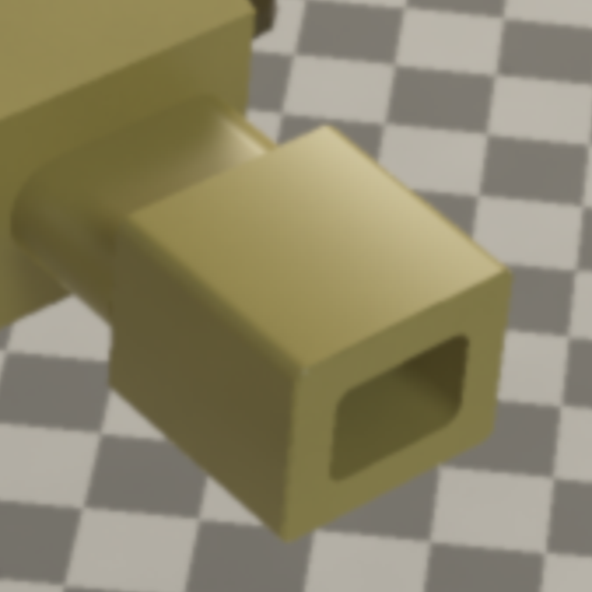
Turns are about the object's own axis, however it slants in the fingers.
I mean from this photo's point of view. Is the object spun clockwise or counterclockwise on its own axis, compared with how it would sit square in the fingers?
Clockwise

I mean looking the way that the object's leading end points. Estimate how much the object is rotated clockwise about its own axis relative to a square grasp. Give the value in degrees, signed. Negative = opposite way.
-14

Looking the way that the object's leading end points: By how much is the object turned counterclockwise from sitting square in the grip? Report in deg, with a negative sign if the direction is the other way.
14

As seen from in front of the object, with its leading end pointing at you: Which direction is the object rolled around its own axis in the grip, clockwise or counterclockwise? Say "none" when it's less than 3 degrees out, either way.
Clockwise
